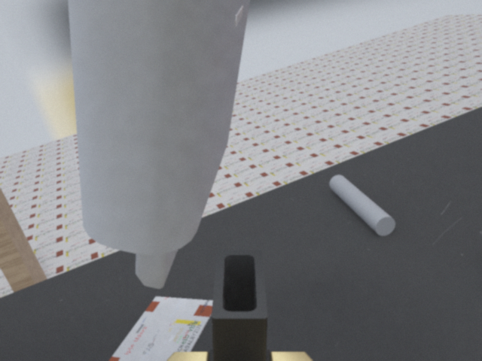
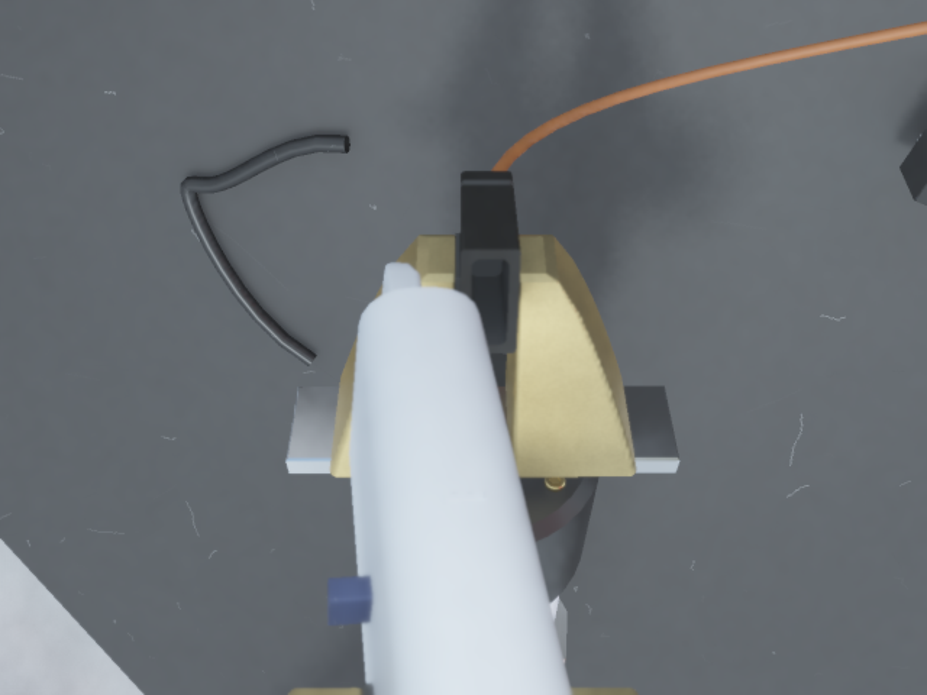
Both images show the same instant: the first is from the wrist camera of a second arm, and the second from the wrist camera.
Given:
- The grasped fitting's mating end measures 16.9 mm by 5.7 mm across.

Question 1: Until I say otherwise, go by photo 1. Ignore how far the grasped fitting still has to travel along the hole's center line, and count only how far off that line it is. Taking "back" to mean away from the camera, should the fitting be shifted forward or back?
forward
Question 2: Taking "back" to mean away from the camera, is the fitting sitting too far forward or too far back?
too far back
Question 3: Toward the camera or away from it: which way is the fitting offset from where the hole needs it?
Away
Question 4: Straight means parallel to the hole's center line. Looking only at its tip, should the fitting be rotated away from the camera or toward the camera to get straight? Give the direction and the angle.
Toward the camera, 10°
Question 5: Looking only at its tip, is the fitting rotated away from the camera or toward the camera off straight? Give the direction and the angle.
Away from the camera, 10°
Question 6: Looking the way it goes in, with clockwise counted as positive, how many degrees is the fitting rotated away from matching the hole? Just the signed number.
+8
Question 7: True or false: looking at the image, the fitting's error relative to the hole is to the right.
False
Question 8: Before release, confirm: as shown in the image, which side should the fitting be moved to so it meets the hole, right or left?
Right
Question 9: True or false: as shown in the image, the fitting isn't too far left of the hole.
False
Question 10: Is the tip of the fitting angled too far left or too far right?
Too far left
